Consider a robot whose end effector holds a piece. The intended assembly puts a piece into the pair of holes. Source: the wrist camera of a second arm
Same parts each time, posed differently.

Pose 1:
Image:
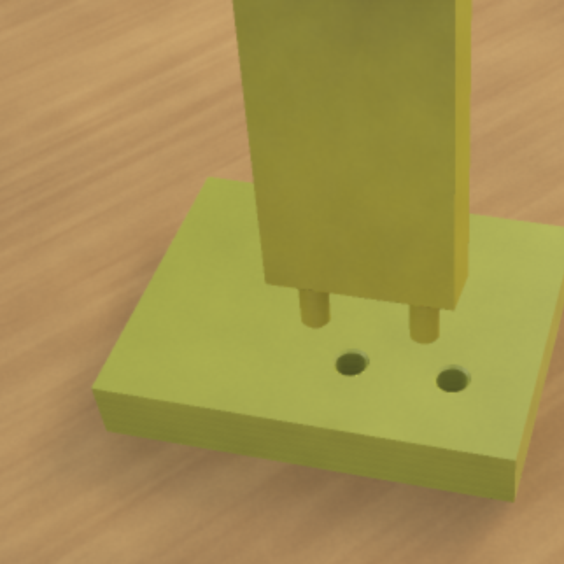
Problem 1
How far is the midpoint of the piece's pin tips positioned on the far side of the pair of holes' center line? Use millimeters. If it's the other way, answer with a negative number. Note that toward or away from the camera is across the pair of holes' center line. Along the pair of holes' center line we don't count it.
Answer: -4.6
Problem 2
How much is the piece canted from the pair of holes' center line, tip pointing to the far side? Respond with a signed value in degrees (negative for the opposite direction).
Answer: -8.5
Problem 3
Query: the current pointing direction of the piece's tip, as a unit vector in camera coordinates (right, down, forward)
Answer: [-0.01, 0.74, 0.67]

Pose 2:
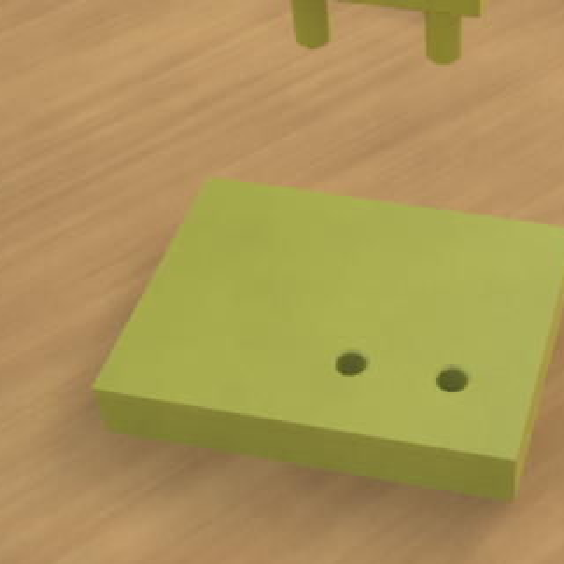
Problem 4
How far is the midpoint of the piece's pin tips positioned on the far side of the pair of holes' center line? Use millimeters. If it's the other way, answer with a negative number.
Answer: -0.1
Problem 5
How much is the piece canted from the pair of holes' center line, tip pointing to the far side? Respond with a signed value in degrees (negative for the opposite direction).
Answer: 0.0
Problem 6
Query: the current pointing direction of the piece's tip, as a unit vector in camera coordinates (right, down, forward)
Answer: [0.01, 0.63, 0.77]

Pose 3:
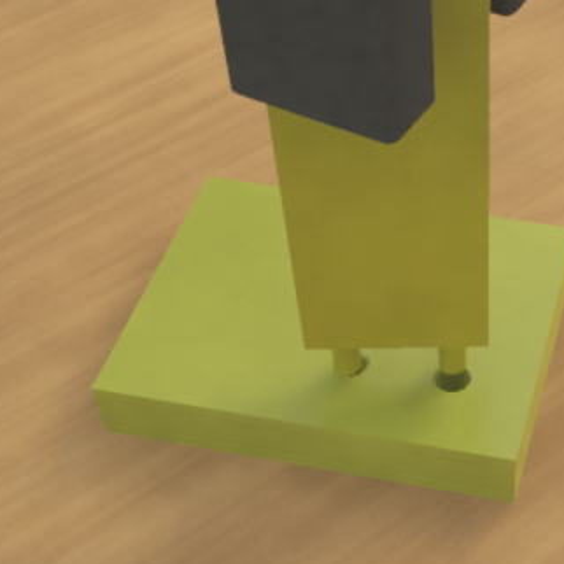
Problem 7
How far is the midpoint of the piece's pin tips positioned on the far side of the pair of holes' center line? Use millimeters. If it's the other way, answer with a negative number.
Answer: 0.1
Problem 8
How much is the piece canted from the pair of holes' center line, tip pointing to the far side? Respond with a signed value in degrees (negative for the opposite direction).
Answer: 0.0
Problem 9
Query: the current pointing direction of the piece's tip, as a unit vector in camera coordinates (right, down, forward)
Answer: [0.01, 0.63, 0.77]
